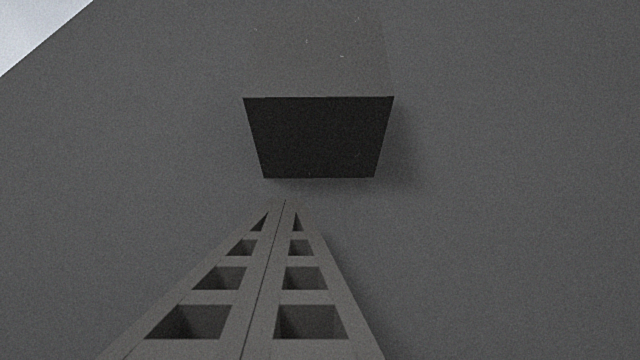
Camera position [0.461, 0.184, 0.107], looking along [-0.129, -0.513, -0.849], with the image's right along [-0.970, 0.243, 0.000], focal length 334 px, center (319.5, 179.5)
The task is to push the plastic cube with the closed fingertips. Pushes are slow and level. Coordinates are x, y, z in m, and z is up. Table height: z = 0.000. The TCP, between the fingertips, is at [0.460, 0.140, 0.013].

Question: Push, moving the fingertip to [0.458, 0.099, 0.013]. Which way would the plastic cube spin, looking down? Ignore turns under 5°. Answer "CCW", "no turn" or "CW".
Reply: CW
